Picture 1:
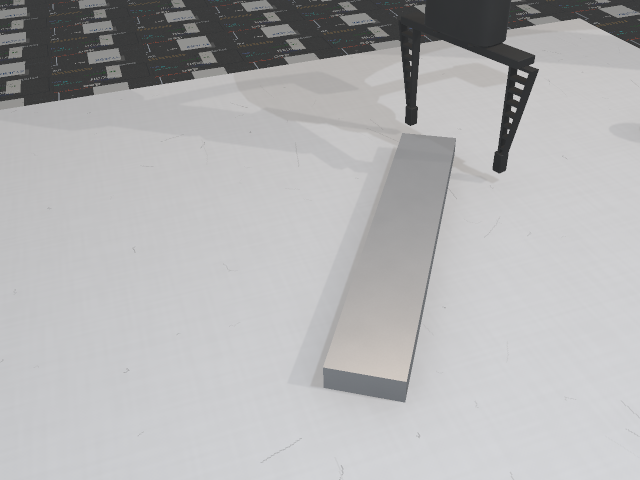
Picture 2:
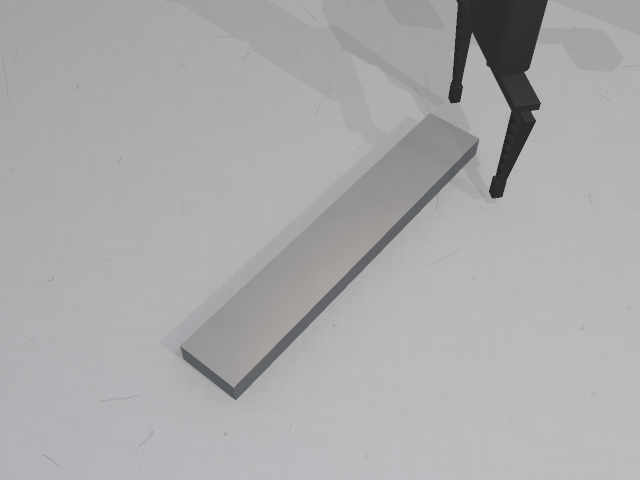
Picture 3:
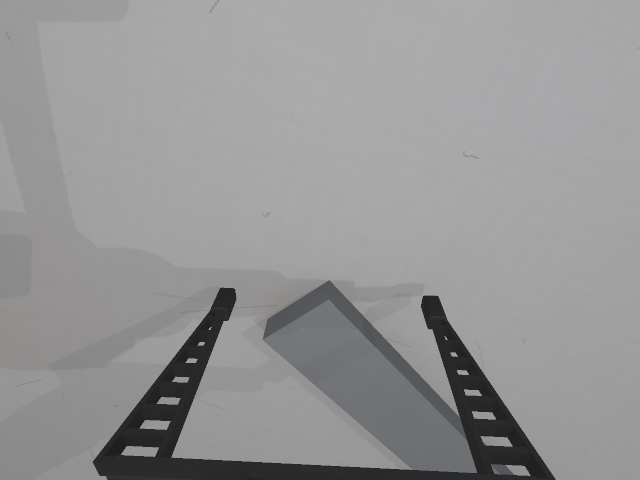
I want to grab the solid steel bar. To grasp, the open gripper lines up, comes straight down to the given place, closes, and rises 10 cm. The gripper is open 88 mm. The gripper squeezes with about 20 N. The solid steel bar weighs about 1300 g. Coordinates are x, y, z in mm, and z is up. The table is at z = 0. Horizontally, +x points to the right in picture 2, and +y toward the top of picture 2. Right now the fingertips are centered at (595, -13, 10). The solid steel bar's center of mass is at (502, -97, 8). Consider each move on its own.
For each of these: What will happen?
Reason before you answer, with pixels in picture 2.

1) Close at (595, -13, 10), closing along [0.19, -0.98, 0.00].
Open fingertips: (455, 103) and (493, 190)
Their height above the table: 10 mm
Way in: clear.
The fingers overlap it by 5 mm from their tips.
They meet a corner or a slope.
That's too steep for friction to hold.
Answer: It slips out as the fingers close.

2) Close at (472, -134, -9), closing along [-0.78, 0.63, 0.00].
Open fingertips: (245, 265) and (352, 339)
Their height above the table: -9 mm
Way in: a finger hits the table at (246, 253).
Answer: A finger hits the table on the way in.

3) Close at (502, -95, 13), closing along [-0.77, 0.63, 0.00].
Open fingertips: (292, 198) and (400, 266)
Their height above the table: 13 mm
Way in: clear.
The fingers overlap it by 3 mm from their tips.
Width at the pads: 41 mm
Once gripped, the pads press on it head-on.
Weight: about 1300 g
Center of mass: (345, 238), 1 mm horizontally from the middle of where it's gripped
The pads can hold that.
Answer: It's held firmly, and lifts cleanly.

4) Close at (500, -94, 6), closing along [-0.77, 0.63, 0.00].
Open fingertips: (289, 203) and (396, 271)
Their height above the table: 6 mm
Way in: clear.
The fingers overlap it by 9 mm from their tips.
Width at the pads: 41 mm
Once gripped, the pads press on it head-on.
Weight: about 1300 g
Center of mass: (345, 238), 3 mm horizontally from the middle of where it's gripped
The pads can hold that.
Answer: It's held firmly, and lifts cleanly.
